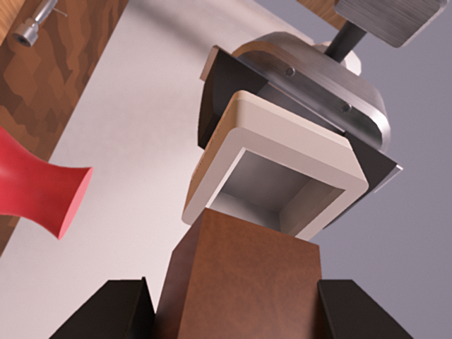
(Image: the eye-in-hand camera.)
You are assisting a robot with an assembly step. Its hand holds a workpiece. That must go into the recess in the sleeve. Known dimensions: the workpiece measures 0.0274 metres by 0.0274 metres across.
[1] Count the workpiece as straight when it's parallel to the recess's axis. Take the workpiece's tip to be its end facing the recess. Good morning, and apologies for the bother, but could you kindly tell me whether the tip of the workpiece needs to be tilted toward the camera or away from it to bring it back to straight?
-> Away
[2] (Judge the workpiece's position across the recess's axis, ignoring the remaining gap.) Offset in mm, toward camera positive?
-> 10 mm
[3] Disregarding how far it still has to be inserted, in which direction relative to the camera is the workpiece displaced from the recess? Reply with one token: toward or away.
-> toward
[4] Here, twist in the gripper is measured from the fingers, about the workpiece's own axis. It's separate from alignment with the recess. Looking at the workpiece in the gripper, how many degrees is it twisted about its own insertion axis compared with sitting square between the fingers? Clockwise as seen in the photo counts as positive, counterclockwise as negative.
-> 23.7°
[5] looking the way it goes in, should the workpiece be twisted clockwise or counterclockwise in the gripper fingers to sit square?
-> counterclockwise
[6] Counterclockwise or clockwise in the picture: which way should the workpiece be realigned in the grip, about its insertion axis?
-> counterclockwise
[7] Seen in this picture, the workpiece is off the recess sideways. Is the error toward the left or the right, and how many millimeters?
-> Toward the left, 8 mm
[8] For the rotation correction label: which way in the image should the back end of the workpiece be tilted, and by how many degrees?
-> Right, 4.3°
